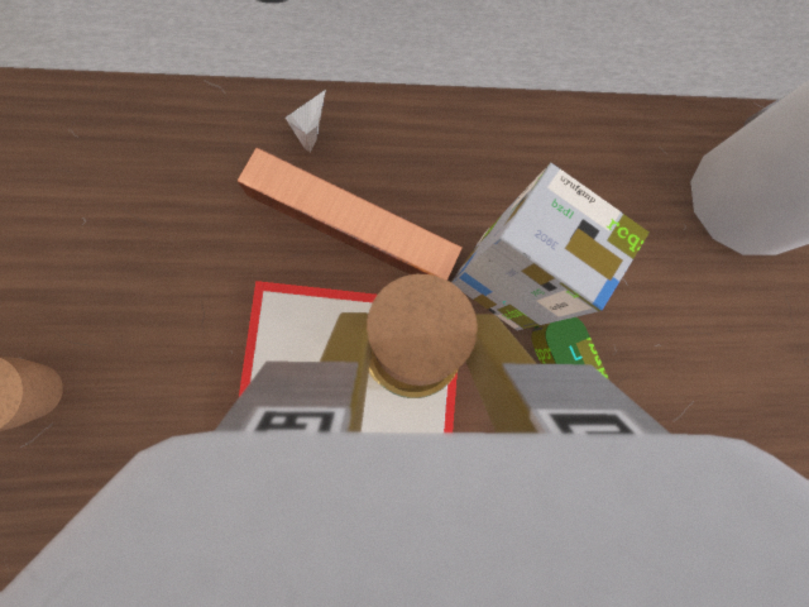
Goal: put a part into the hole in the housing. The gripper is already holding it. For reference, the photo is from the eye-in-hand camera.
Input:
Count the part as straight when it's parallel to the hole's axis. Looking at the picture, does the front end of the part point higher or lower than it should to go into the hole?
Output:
lower

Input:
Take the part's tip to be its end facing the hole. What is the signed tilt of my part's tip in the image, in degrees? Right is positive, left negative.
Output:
3.8°

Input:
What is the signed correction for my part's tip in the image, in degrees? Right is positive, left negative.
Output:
-3.8°
